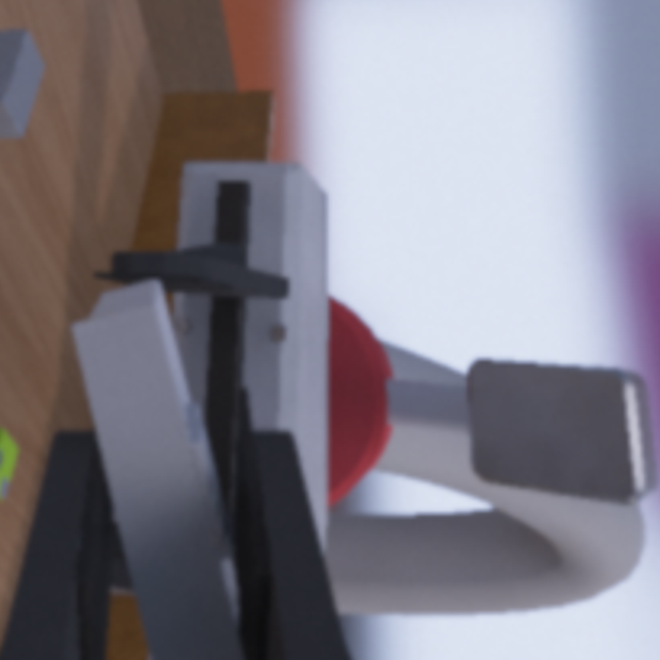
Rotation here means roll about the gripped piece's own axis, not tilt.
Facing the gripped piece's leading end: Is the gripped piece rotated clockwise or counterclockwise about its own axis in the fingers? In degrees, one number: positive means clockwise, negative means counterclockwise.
15
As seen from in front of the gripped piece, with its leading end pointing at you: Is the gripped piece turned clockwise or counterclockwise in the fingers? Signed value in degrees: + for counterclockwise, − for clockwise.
-15
